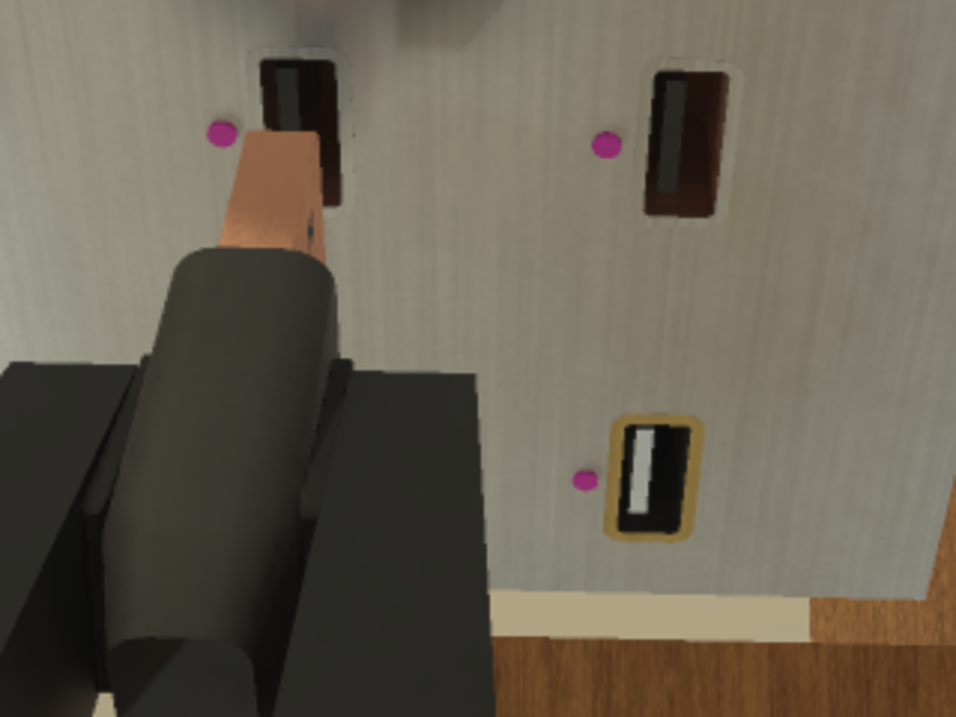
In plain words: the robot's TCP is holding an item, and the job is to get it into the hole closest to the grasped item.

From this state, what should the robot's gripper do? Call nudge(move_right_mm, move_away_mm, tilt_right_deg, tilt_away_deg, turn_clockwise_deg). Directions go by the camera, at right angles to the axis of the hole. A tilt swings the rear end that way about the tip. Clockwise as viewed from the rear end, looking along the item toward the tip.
nudge(0.0, 0.2, 0, 0, 0)
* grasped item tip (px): [287, 203]
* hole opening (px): [302, 134]
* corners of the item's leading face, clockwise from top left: [245, 127], [318, 129], [327, 274], [258, 272]
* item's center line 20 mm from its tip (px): [240, 438]
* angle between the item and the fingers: 14°
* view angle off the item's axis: 41°
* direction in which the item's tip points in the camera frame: [-0.01, -0.58, 0.81]
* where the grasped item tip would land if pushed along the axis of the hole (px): [302, 132]
